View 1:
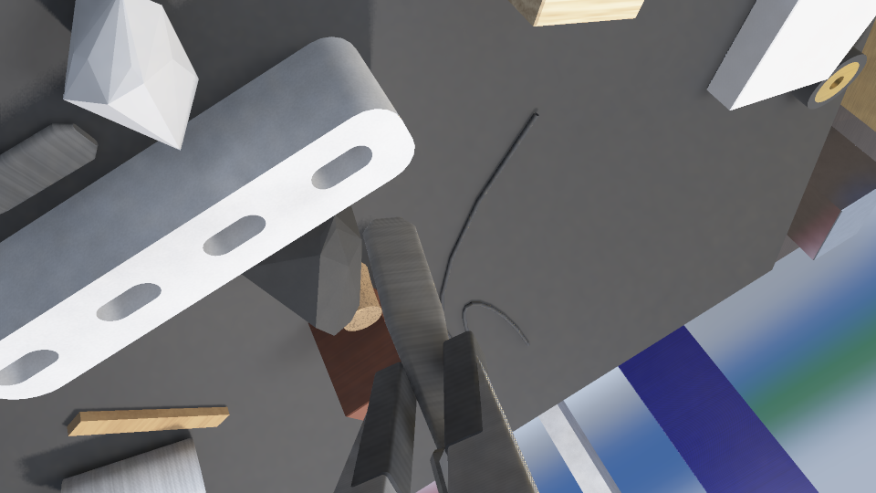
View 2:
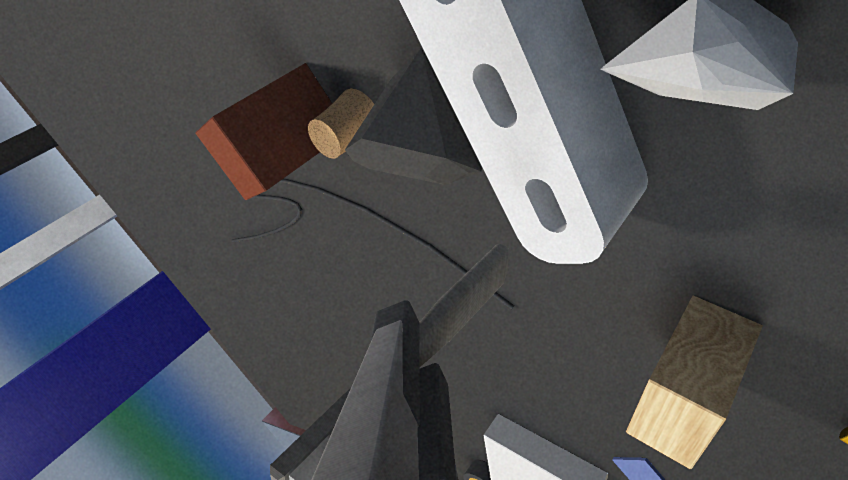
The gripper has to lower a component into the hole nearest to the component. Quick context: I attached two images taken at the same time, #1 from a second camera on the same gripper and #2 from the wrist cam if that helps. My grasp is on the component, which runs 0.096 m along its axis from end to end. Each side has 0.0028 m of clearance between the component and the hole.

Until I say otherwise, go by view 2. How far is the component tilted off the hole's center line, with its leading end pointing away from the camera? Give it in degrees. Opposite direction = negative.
11
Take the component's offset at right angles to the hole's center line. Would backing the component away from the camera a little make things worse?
Yes
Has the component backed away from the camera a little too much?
Yes
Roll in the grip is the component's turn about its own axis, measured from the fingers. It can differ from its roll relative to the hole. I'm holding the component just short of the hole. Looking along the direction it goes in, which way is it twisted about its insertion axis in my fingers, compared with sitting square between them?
Clockwise
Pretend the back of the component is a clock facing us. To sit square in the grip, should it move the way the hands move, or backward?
It should move backward, 31°.
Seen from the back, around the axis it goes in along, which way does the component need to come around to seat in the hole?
Counterclockwise
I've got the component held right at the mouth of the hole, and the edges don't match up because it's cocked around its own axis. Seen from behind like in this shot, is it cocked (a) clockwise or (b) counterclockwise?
a
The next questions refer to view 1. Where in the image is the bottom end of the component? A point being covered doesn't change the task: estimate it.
(386, 221)
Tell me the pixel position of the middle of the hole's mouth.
(342, 167)
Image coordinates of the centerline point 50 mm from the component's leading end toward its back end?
(429, 368)
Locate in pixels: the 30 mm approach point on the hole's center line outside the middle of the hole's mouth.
(379, 237)
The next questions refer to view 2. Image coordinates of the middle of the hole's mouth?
(545, 206)
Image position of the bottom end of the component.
(505, 259)
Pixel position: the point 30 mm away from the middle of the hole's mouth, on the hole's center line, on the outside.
(498, 261)
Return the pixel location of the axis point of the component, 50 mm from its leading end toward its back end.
(412, 352)
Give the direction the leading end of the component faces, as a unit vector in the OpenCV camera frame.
[0.58, -0.45, 0.69]
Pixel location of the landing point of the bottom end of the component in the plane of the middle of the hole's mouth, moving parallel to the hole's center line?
(541, 216)
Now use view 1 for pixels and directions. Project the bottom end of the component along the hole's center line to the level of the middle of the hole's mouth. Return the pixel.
(357, 167)
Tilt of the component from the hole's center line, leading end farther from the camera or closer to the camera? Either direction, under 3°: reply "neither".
Farther
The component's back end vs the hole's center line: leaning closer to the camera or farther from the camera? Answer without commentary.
Closer
